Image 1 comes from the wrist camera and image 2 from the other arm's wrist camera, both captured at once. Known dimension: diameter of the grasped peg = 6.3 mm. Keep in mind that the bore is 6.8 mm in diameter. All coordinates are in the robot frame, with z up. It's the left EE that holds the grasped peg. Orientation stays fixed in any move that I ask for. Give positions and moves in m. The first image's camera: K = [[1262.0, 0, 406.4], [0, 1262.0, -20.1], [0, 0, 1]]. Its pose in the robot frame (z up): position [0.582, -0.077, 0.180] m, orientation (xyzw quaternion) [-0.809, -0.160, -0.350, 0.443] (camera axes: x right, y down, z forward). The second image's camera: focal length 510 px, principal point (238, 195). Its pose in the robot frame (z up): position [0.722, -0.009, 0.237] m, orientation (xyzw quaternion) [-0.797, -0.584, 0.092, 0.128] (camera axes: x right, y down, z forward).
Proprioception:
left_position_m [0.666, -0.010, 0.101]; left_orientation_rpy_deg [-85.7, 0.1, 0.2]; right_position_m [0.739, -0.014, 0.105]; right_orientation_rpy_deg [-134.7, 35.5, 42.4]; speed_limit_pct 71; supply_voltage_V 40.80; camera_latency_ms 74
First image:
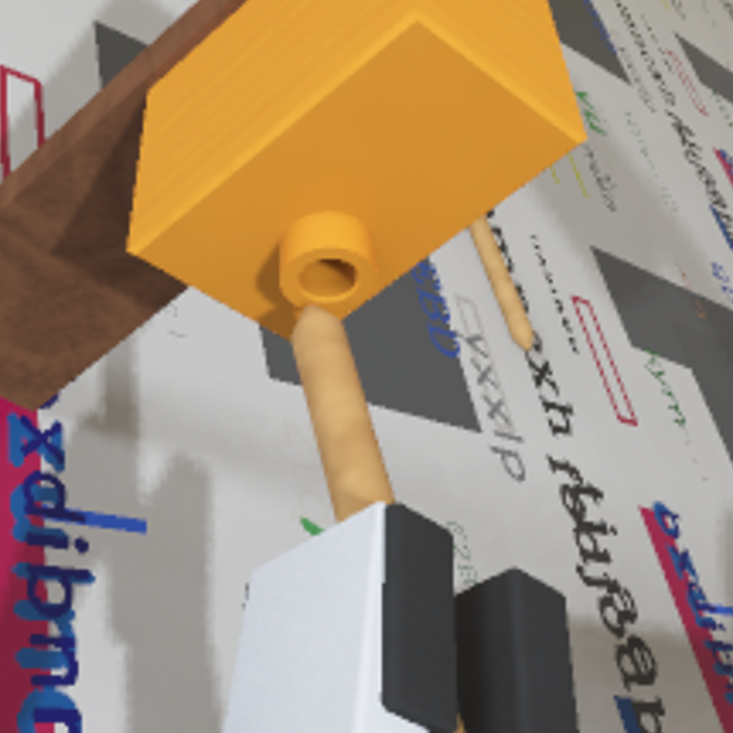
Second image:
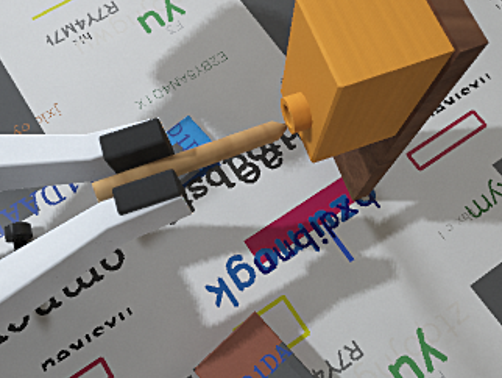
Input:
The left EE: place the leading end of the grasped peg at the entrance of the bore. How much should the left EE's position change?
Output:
[-0.001, 0.001, 0.004]
